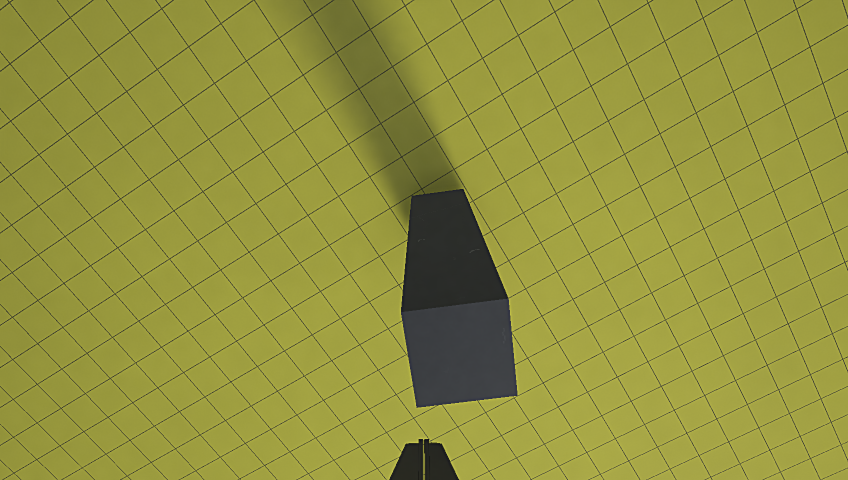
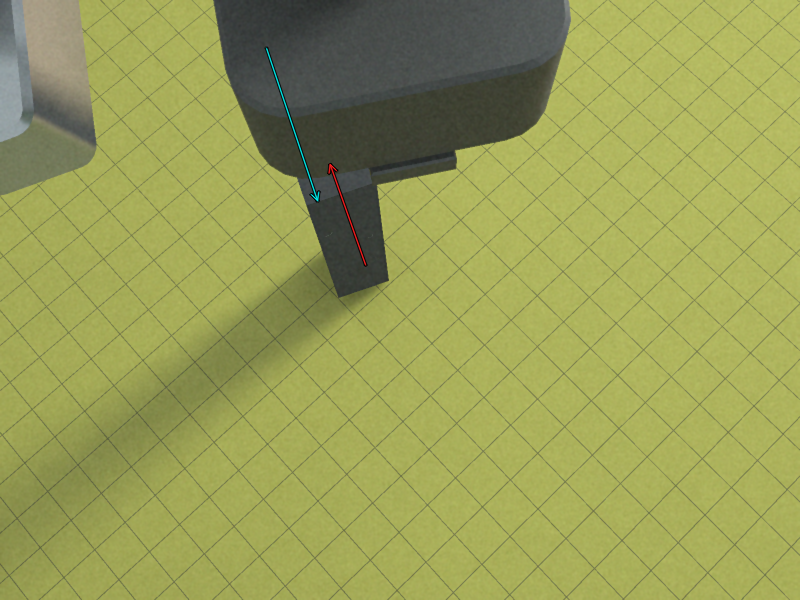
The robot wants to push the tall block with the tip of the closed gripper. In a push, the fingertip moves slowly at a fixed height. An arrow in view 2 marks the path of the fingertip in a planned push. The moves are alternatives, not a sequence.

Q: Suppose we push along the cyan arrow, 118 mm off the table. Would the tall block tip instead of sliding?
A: Yes

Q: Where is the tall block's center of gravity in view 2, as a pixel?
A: (345, 222)

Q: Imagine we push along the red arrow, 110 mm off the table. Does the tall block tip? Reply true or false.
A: true
